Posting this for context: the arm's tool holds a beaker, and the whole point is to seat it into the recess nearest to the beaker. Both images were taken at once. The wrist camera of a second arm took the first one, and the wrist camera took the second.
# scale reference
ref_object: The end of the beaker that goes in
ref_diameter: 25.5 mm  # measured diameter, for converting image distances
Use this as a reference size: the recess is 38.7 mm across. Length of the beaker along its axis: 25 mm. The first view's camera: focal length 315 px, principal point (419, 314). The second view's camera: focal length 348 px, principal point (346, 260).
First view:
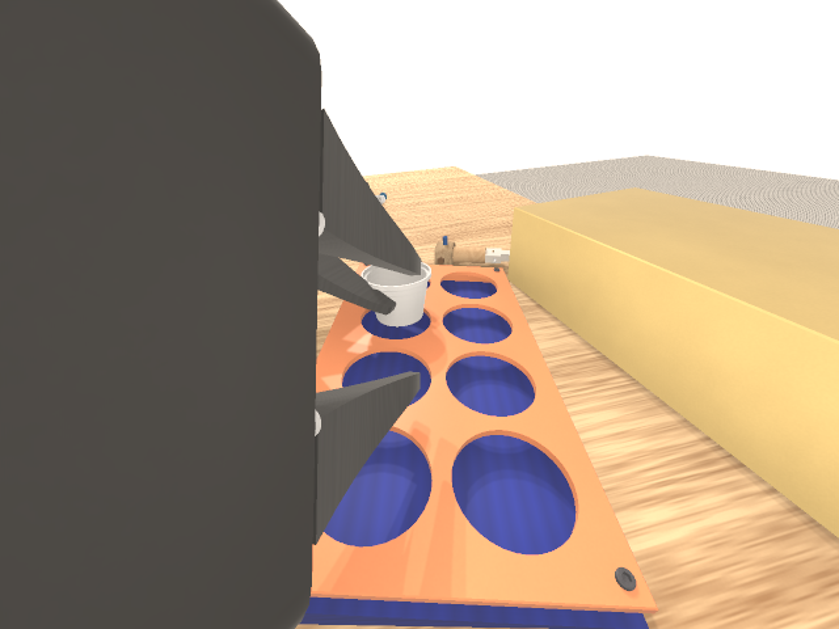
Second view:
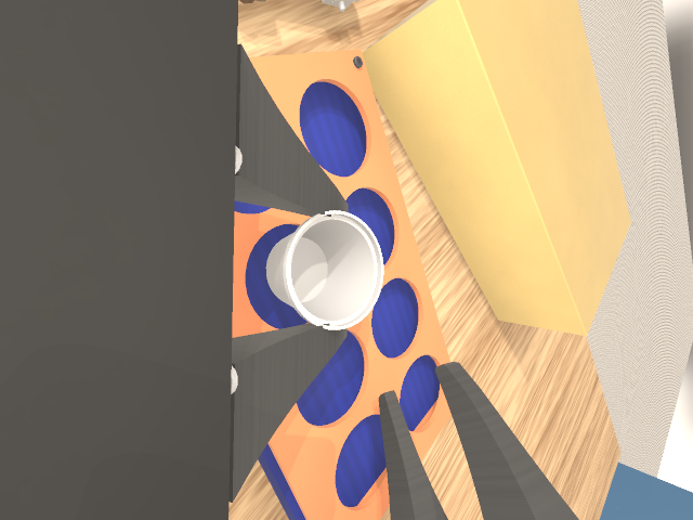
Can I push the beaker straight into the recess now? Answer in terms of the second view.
No. Tilt the beaker's tail end 5.6° away from the camera, pivoting on its leading end. Then guide it straight in.
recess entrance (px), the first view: (396, 318)
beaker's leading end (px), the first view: (400, 314)
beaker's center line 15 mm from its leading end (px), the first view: (397, 289)
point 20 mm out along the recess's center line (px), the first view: (396, 285)
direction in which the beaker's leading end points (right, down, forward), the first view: [0.04, 0.86, 0.50]
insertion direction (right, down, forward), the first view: [-0.04, 0.84, 0.55]
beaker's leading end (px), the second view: (299, 269)
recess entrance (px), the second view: (294, 276)
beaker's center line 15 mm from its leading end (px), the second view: (321, 269)
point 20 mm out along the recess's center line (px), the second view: (330, 278)
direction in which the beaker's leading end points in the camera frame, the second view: [-0.60, 0.02, 0.80]
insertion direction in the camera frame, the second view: [-0.67, 0.01, 0.74]
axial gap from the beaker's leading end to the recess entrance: 1.3 mm
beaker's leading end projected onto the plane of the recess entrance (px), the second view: (297, 269)
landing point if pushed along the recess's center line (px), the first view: (400, 316)
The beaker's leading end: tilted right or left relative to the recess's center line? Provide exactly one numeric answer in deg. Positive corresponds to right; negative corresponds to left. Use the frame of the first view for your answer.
4.6
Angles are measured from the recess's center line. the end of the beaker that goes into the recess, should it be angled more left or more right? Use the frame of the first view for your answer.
left
